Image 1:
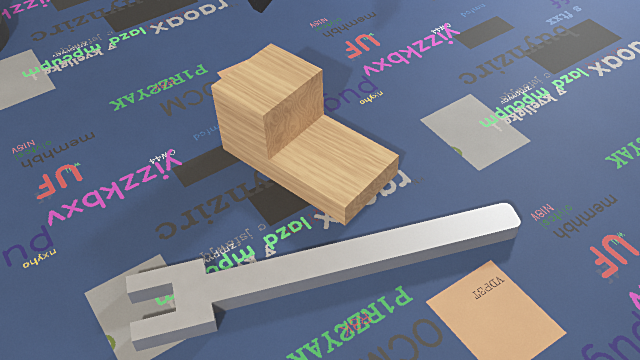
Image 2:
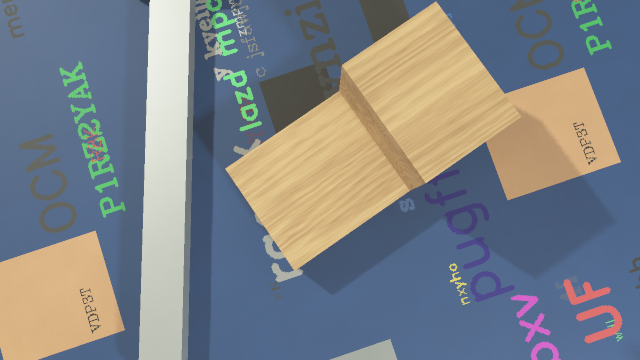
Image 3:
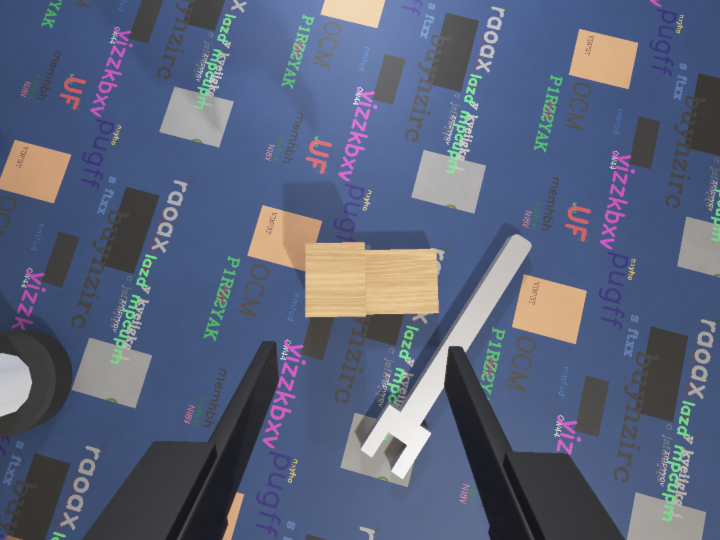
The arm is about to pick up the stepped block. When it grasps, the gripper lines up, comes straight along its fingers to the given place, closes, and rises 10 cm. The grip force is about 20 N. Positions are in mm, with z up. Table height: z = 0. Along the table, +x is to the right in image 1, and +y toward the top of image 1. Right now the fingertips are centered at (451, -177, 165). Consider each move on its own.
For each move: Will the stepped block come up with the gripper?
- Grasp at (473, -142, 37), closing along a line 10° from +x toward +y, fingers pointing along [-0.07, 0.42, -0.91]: No
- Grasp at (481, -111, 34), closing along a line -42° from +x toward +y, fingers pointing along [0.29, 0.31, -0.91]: Yes
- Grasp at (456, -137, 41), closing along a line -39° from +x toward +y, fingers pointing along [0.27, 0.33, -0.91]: Yes
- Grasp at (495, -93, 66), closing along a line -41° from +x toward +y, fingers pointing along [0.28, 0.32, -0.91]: No
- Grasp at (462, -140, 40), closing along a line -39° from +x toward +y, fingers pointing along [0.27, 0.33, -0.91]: Yes
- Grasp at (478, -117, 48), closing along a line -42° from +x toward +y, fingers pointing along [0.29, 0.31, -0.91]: Yes
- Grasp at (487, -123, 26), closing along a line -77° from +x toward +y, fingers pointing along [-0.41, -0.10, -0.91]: No
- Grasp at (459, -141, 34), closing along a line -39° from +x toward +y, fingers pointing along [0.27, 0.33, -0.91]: Yes
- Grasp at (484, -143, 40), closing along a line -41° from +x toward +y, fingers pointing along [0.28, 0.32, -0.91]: No
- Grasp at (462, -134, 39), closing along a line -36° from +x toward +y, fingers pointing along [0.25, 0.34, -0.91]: Yes
